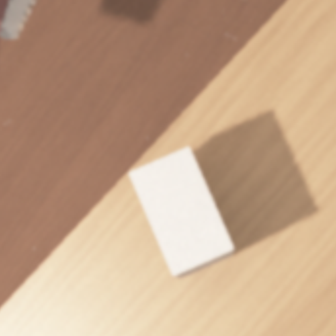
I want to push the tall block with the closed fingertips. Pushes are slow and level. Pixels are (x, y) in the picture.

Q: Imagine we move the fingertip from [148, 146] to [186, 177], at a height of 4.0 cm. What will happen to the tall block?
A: It slides, and turns clockwise by about 25° (seen from above).
